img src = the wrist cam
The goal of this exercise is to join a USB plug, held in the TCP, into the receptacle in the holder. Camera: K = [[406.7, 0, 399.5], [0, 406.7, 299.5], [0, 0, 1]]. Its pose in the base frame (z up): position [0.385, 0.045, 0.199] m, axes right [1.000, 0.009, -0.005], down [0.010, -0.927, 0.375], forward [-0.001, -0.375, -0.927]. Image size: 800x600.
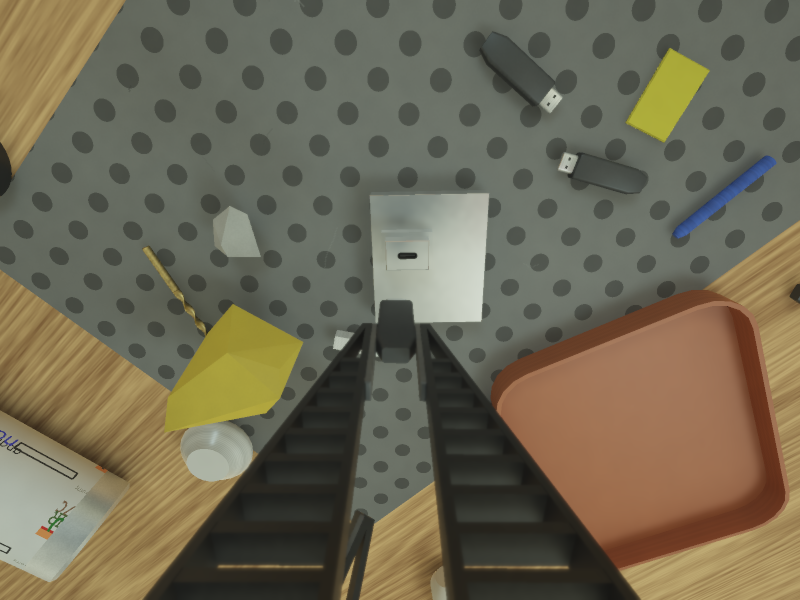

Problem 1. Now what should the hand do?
Move the USB plug 4.5 mm right and 8.1 mm to the near side. Then slide it straight in.

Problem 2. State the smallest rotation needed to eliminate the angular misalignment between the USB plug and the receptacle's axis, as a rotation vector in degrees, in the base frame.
[0, -1, 0]

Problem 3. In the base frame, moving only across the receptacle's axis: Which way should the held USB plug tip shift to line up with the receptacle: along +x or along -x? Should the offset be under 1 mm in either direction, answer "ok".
+x
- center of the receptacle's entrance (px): (407, 255)
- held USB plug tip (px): (396, 301)
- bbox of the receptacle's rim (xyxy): [397, 252, 417, 259]
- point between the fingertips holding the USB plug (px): (396, 331)
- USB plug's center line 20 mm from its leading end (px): (396, 324)
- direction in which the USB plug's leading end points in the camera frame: [-0.01, -0.37, 0.93]
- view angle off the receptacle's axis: 16 degrees
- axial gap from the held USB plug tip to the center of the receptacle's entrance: 33.0 mm
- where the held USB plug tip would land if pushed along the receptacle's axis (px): (397, 273)
